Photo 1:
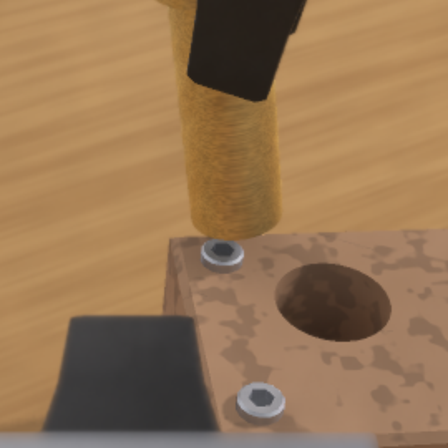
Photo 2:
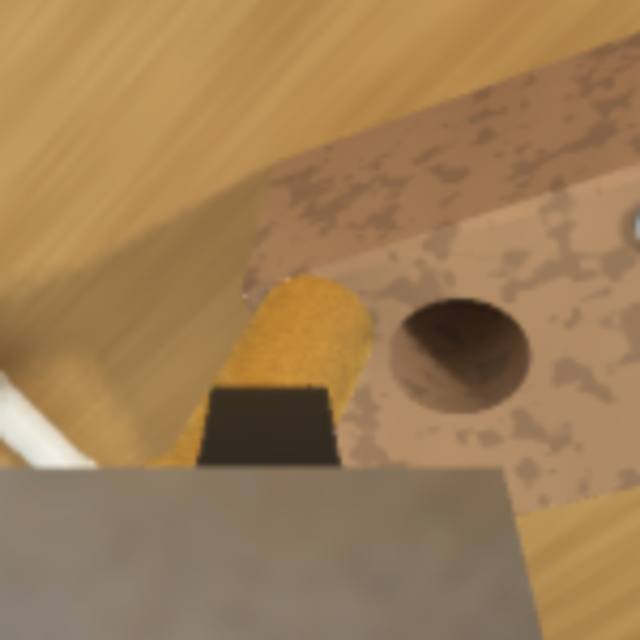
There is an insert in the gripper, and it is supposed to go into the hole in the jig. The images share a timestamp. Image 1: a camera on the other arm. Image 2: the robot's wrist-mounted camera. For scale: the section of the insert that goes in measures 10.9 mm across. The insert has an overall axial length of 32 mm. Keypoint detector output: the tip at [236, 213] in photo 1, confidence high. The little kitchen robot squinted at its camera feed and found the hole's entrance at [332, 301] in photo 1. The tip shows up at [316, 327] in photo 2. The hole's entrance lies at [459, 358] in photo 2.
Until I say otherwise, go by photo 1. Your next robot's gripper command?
Tilt the insert's rear end 11° right, pivoting on its tip. Shift the insert 12.9 mm right and 7.1 mm to the near side. Then push it straight in.
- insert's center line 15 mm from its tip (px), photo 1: [227, 103]
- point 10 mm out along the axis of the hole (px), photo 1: [347, 234]
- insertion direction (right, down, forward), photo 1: [-0.06, 0.73, 0.68]
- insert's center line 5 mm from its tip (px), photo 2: [300, 356]
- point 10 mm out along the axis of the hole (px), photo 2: [460, 421]
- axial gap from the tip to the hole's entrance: 4.9 mm
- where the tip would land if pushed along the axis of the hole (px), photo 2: [320, 299]
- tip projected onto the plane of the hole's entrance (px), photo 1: [232, 245]

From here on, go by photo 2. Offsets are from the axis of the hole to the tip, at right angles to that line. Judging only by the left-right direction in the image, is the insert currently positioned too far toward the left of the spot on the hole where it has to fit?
Yes

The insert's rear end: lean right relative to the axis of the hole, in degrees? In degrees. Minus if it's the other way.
-11

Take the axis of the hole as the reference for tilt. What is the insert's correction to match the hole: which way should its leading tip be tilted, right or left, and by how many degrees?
Left, 11 degrees
